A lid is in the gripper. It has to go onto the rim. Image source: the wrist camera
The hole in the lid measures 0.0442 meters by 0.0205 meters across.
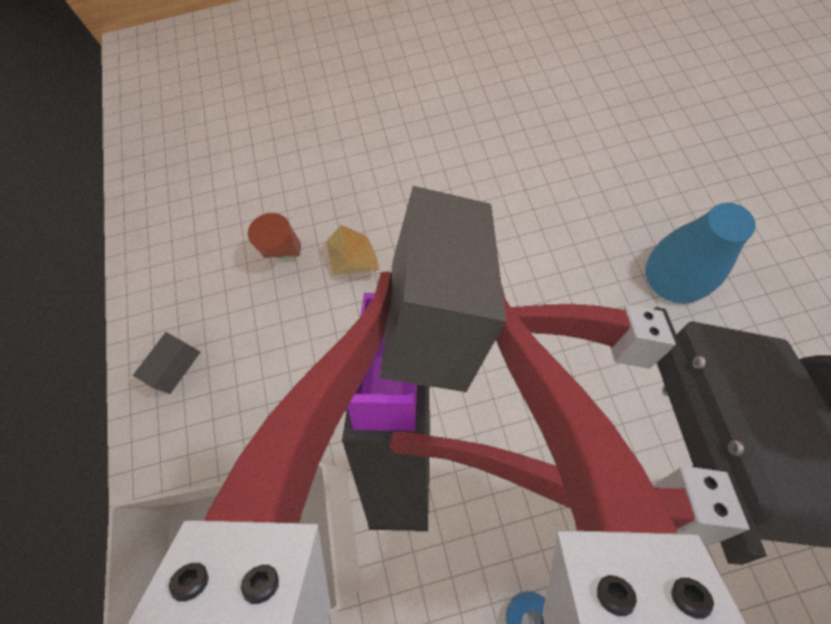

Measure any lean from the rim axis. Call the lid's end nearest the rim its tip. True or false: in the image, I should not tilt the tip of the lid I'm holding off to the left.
True

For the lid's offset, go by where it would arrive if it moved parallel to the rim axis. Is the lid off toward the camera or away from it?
away

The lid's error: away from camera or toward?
Away from the camera.

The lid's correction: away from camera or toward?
Toward the camera.

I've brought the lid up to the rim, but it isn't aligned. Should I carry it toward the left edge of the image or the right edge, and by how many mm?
The left edge, 12.7 mm

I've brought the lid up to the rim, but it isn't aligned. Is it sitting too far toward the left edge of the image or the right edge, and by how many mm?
The right edge, 12.7 mm

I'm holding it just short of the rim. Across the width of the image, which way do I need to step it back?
To the left.
